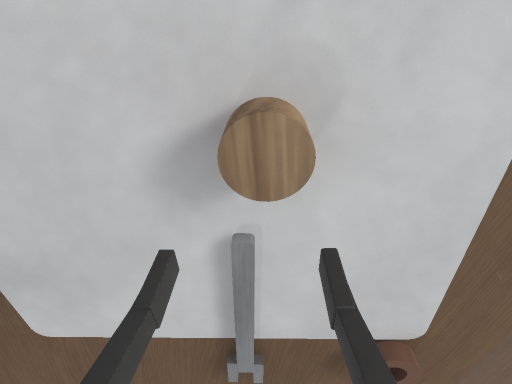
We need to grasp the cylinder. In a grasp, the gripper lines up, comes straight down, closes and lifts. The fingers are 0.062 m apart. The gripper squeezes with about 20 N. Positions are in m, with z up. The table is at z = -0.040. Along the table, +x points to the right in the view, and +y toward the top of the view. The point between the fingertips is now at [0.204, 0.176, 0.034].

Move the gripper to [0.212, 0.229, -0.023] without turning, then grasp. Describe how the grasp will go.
A finger catches its edge, and pushes it aside.
